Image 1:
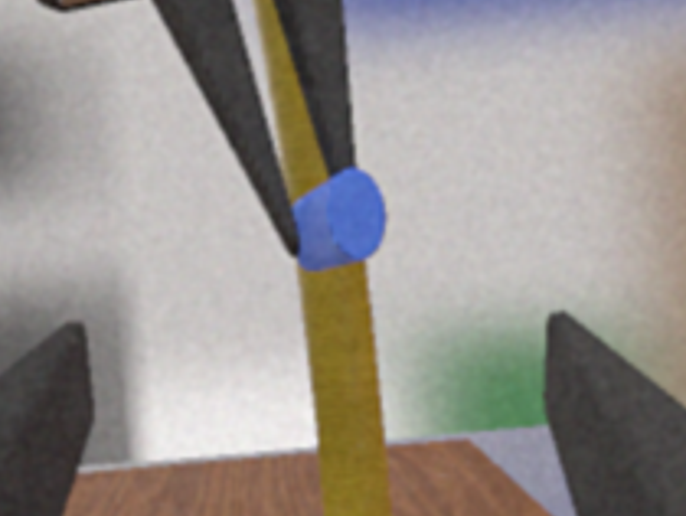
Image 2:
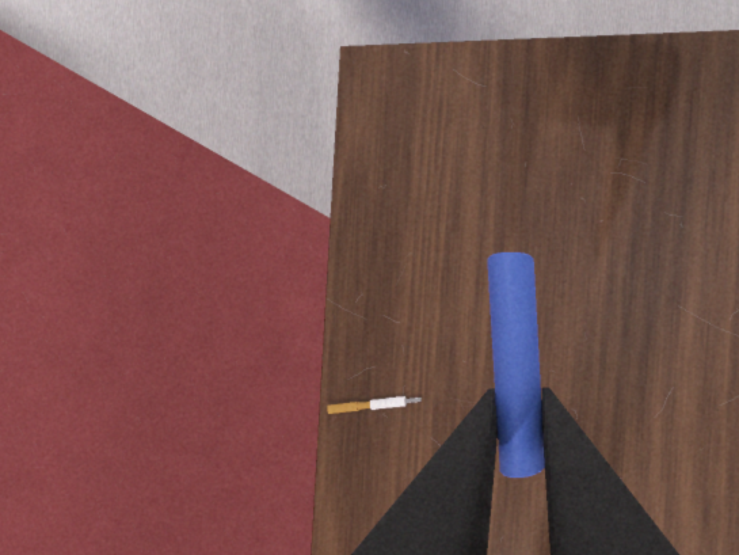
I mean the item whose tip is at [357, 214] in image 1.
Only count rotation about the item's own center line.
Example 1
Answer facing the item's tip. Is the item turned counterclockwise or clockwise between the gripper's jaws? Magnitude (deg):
8.8 deg clockwise
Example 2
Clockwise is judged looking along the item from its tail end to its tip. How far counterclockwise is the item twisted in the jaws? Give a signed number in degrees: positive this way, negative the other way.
8.8
